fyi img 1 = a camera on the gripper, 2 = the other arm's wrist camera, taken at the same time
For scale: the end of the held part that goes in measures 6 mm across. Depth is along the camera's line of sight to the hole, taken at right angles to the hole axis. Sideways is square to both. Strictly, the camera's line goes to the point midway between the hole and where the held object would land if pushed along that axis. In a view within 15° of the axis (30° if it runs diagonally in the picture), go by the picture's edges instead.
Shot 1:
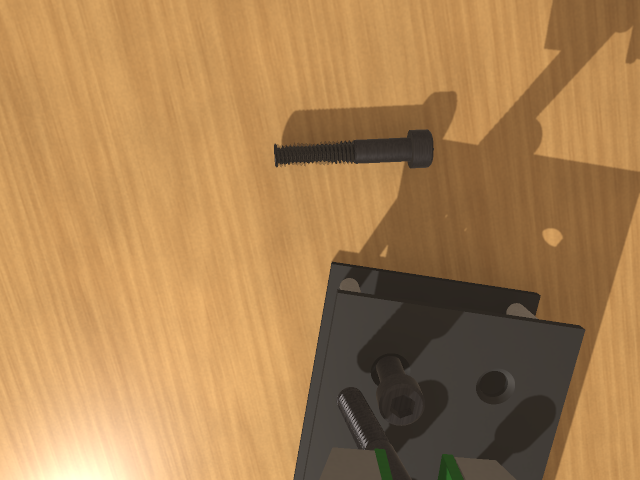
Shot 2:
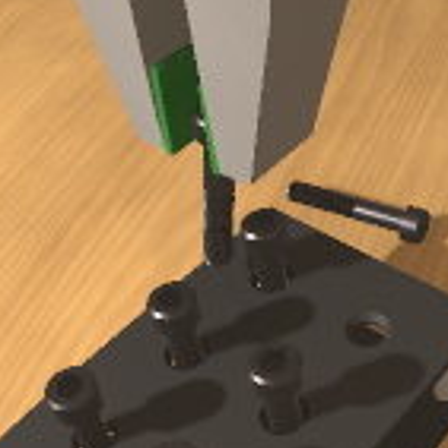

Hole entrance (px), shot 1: [495, 386]
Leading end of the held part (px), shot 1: [349, 398]
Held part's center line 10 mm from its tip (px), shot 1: [363, 424]
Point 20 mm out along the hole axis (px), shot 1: [532, 437]
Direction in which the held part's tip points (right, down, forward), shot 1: [-0.21, -0.23, 0.95]
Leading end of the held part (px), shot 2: [218, 255]
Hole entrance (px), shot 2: [367, 329]
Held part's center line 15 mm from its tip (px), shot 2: [218, 203]
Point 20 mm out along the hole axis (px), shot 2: [364, 252]
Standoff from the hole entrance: 5.1 mm
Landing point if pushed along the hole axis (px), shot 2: [222, 273]
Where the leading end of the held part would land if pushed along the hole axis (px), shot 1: [347, 387]
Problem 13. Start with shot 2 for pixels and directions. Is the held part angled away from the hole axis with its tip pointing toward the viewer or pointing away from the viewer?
Away
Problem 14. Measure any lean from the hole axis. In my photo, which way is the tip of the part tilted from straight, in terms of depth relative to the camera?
Away from the camera
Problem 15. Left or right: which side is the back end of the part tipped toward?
Right
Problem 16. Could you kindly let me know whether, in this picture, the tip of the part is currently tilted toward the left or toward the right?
The tip is tilted toward the left.
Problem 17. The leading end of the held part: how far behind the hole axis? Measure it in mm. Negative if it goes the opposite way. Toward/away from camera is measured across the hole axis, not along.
20.6
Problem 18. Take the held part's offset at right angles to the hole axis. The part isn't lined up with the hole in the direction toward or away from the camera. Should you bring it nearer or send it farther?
Nearer
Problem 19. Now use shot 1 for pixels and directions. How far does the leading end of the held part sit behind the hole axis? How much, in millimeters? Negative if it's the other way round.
-14.0
